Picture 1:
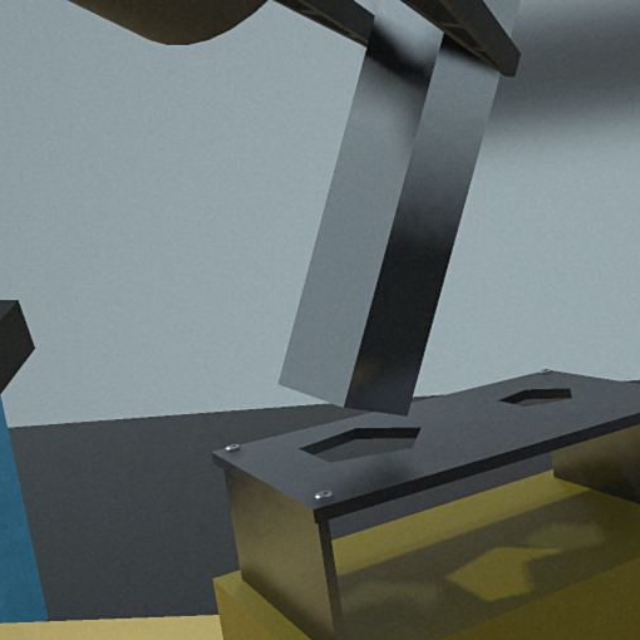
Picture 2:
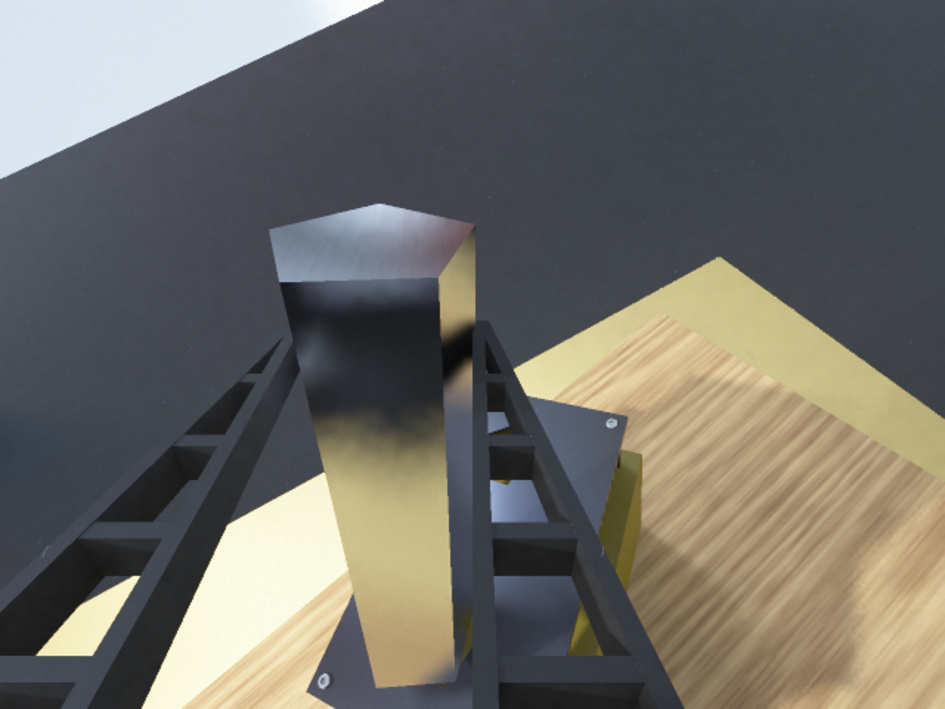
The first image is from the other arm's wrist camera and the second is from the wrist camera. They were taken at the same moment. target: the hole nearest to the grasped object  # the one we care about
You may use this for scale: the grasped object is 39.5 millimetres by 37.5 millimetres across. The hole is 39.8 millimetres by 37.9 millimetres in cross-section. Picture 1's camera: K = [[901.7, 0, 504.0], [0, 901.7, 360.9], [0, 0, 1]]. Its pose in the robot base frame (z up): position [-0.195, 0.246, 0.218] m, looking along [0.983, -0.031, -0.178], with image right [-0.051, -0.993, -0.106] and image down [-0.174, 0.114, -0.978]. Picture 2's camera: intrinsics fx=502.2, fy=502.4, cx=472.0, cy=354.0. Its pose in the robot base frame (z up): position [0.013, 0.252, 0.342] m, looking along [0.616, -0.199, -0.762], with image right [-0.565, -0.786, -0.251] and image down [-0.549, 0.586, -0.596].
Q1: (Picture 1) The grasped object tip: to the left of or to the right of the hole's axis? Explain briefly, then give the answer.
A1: Tip at [343, 397], hole at [363, 442]
Gap along the axis ≈ 15.8 mm
Pushed straight in, it lands at [350, 447]
Its miss has a component of 13.7 px to the left
Scale that way ≈ 3.26 px/mm
Offset = 13.7 / 3.26 = 4.2 mm
=> Left
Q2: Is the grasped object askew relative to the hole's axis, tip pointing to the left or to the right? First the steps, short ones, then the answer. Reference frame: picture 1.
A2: Tip at [343, 397]
50 mm back along its center line: [385, 239]
If it were straight, that would be at [320, 233]
The difference has a component of 64.5 px to the right
At about 3.37 px/mm, that's 64.5 / 3.37 = 19.1 mm
Its tail end leans asin(19.1 / 50) = 22° that way, so its tip points to the left
=> Left
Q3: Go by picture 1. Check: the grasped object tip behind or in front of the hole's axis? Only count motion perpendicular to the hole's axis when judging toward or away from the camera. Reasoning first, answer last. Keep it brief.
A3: Picture 1: tip at [343, 397], hole at [363, 442]
Picture 2: tip at [417, 629], hole at [433, 620]
Let g be the gap along the axis, d the offset away from picture 1's camera, and s the offset to the right in picture 1
s ≈ -4.2 mm
In picture 1 it looks 14.4 mm out along the axis: 0.97 g + 0.25 d = 14.4
In picture 2 it looks 3.5 mm out along the axis: 0.36 g + 0.89 d - 0.27 s = 3.5
Solving: g = 15.8 mm, d = -3.7 mm
=> In front
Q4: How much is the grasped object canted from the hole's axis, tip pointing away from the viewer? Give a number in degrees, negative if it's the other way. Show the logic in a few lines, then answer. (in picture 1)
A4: If it were straight, the grasped object would be seen about 79° from end-on
It's seen about 82° from end-on
Its tail end leans 82 - 79 = 3° away from the viewer, so its tip points toward the viewer
=> -3
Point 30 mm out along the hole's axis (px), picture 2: [404, 602]
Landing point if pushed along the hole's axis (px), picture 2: [431, 637]
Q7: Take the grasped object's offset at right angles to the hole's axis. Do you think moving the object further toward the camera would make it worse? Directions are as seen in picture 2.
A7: Yes
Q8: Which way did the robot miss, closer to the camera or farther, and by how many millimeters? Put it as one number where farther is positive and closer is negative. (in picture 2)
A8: -2.1 mm
